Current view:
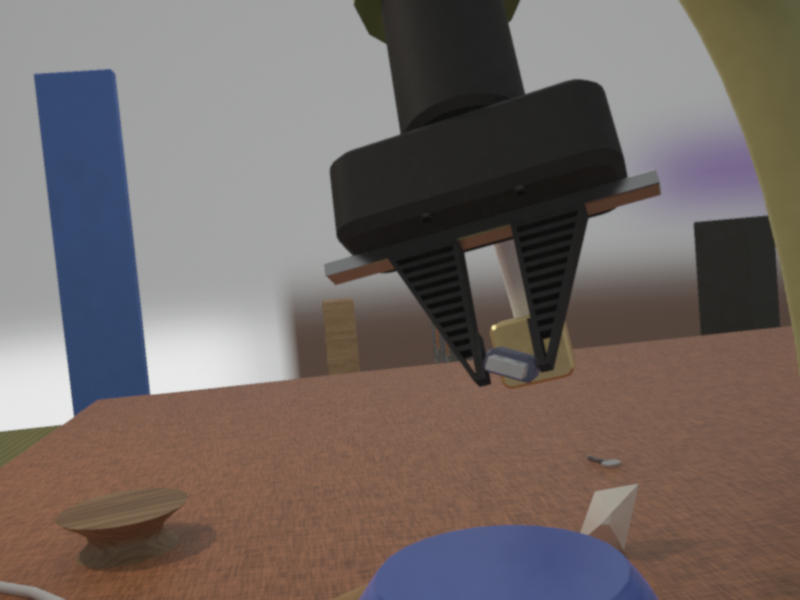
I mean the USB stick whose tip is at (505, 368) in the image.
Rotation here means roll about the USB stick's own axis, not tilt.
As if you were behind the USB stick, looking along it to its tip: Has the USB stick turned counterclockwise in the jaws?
yes
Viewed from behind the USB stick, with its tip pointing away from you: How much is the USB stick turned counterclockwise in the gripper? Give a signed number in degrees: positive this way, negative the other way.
29
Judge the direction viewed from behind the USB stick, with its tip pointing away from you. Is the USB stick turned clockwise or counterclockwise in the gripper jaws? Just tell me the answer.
counterclockwise
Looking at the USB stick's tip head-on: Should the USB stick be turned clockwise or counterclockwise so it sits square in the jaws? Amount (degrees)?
counterclockwise, 29°
